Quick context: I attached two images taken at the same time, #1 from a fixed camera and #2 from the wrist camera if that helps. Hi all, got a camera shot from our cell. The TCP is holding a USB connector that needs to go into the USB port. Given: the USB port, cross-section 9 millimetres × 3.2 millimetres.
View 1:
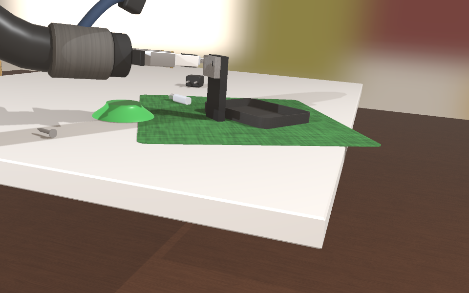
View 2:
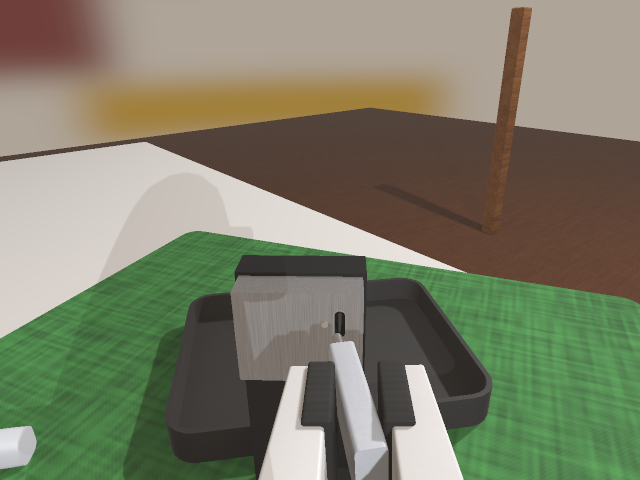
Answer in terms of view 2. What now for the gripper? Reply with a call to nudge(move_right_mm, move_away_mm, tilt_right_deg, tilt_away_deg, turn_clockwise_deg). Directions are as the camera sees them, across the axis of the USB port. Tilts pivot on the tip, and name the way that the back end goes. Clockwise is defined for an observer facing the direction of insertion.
nudge(0.5, 4.4, -10, 1, 2)

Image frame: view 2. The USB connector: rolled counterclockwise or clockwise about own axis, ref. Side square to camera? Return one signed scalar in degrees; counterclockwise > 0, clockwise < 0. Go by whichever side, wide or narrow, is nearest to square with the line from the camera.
-10.0
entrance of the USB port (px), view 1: (212, 63)
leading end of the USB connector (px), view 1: (203, 60)
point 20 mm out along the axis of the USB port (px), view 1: (200, 63)
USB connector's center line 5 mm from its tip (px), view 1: (200, 60)
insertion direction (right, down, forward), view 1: [0.86, -0.08, 0.51]
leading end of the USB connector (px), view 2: (337, 346)
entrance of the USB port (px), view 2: (339, 324)
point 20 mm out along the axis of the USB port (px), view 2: (338, 369)
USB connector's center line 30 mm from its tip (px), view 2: (361, 438)
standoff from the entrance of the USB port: 16.2 mm
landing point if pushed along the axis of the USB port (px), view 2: (338, 311)
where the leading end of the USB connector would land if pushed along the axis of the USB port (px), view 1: (212, 60)
